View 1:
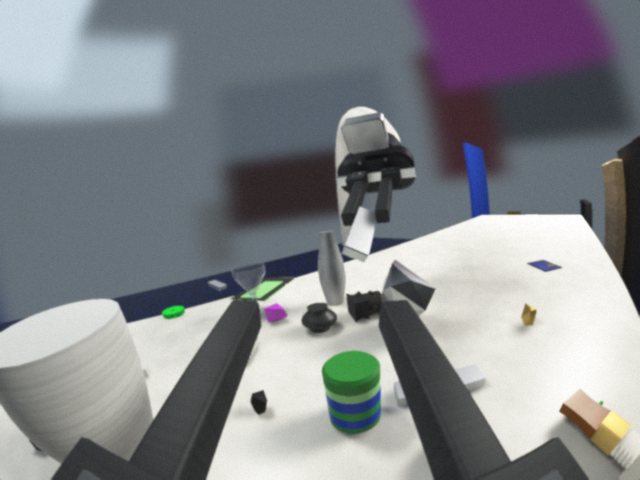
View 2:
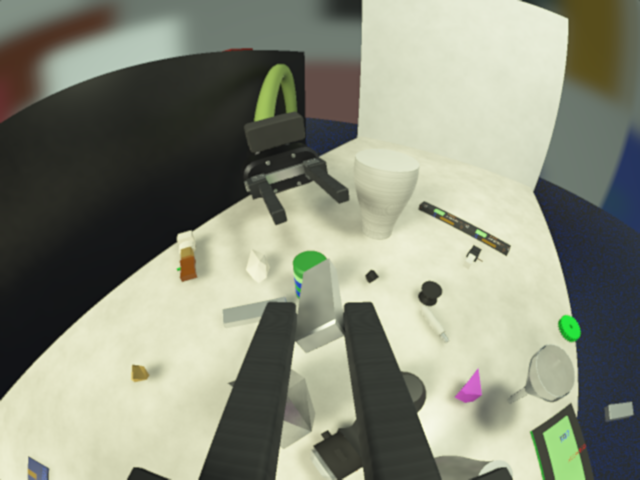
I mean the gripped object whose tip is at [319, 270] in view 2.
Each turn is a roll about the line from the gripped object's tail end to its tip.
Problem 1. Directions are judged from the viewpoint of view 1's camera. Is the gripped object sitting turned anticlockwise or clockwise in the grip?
clockwise

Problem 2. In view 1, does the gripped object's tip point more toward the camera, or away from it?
toward

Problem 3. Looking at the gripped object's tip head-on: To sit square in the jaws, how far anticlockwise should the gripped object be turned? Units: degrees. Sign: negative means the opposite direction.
31.6

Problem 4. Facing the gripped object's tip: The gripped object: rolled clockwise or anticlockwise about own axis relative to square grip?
clockwise
